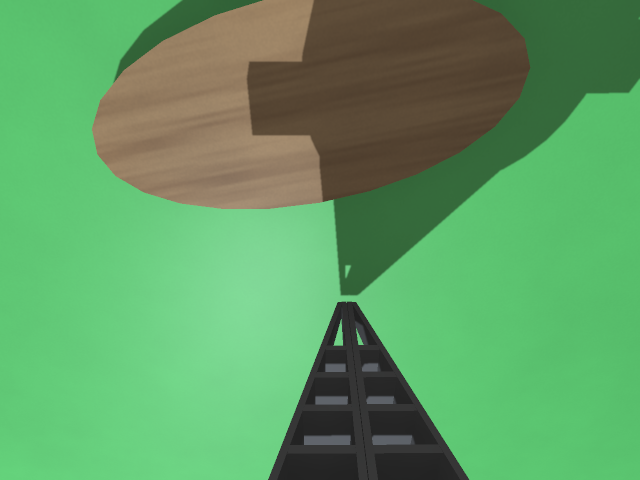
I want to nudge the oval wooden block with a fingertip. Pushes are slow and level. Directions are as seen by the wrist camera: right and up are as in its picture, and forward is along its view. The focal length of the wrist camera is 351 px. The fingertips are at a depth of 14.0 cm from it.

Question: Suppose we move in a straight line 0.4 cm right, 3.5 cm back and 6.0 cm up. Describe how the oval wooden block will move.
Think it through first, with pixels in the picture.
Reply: The push goes from (346, 308) to (368, 129).
In the picture, it goes mostly up.
The center of mass is at (302, 109).
The push's line passes right of the center of mass.
Pushing up, right of the center of mass, turns it counterclockwise.
Answer: It slides, and turns counterclockwise by about 20° (seen from above).

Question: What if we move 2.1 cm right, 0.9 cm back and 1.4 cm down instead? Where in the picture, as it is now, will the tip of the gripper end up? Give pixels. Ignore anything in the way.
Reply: (406, 352)

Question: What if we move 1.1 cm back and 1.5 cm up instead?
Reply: (348, 274)

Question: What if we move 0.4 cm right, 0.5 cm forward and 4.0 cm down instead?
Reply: (356, 403)
